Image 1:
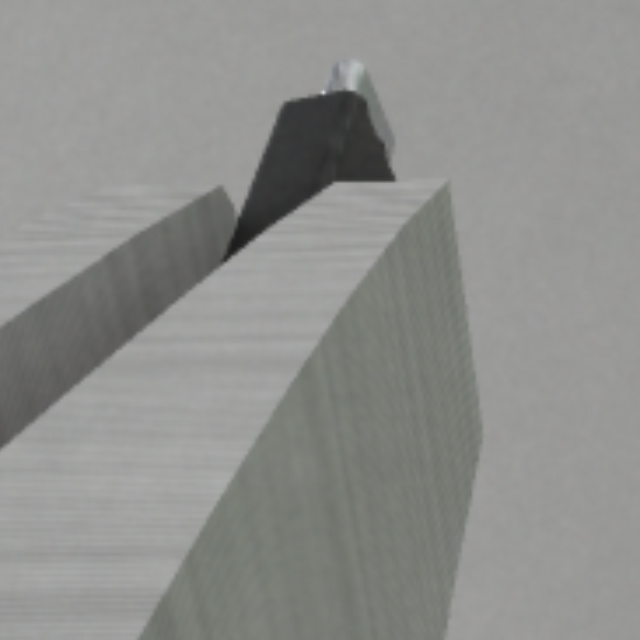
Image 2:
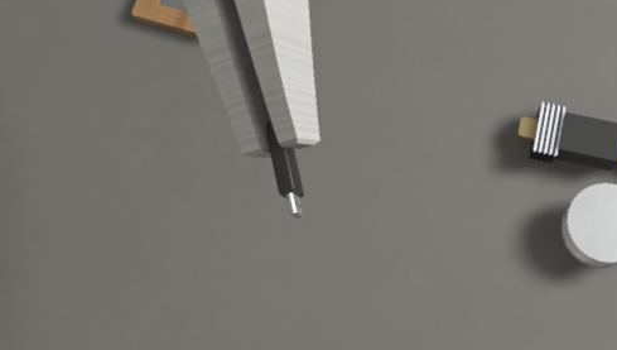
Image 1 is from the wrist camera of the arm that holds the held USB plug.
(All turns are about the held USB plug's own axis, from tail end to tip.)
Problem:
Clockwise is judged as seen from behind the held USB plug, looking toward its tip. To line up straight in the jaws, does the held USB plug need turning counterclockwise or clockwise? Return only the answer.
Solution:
clockwise
